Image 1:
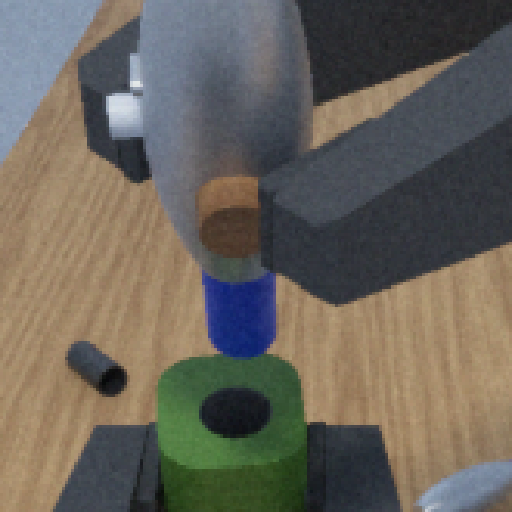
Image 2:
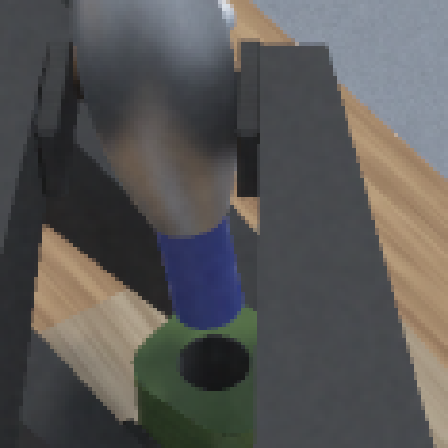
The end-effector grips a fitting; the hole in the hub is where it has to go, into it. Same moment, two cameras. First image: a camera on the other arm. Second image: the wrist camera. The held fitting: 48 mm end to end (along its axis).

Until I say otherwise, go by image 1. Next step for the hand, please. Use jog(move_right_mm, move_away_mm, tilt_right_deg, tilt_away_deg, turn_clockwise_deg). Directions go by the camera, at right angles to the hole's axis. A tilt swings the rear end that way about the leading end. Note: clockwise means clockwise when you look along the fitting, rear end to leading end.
jog(-1.3, -0.8, 1, 11, 0)
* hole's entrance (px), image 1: [235, 411]
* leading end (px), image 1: [242, 331]
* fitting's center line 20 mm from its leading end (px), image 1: [233, 199]
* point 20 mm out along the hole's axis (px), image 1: [226, 269]
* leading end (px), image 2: [209, 307]
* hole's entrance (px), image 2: [214, 362]
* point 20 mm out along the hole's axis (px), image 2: [209, 237]
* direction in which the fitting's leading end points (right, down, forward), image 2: [0.15, 0.82, 0.55]
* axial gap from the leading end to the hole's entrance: 10.9 mm
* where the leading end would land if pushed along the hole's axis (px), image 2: [212, 373]
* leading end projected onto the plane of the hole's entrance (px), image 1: [247, 405]
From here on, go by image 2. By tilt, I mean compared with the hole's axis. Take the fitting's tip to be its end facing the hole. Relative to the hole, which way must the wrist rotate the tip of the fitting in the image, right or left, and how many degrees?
Left, 8 degrees
